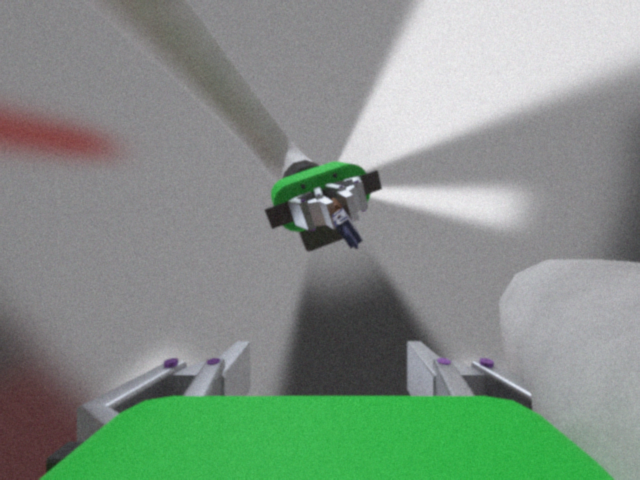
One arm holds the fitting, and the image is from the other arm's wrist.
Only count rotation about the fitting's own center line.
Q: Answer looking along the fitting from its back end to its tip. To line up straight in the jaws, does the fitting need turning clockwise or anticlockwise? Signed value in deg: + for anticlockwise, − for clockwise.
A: 17
